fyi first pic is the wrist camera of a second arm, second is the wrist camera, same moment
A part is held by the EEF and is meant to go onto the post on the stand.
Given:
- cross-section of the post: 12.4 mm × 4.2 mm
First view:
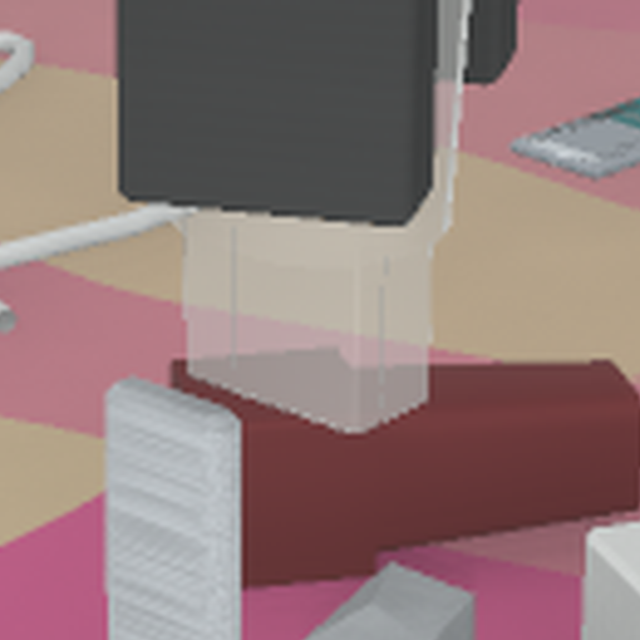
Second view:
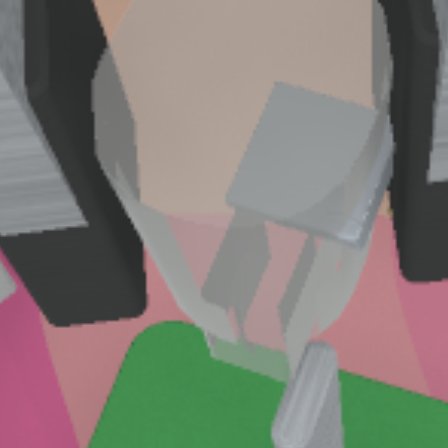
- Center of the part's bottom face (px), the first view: (305, 388)
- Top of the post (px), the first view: (172, 396)
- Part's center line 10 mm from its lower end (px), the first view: (307, 265)
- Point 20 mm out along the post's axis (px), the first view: (171, 147)
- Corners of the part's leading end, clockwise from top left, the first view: (182, 375), (259, 342), (431, 401), (354, 437)
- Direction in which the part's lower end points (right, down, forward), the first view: [-0.01, 0.91, 0.42]
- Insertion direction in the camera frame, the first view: [-0.01, 0.91, 0.42]
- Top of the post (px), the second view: (304, 391)
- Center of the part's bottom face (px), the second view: (279, 298)
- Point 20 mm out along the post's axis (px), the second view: (293, 323)
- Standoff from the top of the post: 0.0013 m
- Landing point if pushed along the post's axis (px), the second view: (280, 302)
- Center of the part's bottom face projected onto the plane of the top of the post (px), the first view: (305, 404)
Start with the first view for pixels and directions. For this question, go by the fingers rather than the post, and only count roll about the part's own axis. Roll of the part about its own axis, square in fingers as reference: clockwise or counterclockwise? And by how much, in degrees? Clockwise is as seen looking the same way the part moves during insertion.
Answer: Clockwise, 27 degrees
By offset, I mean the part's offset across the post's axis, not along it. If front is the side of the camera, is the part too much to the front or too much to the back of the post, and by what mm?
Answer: Too much to the front, 1.2 mm.
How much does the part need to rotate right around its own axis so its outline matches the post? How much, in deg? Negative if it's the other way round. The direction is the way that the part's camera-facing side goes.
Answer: 2
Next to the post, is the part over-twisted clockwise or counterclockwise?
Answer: clockwise
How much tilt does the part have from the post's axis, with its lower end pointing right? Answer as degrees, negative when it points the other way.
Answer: 0
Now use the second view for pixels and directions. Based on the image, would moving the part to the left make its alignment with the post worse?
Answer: Yes
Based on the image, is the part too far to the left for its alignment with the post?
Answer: Yes
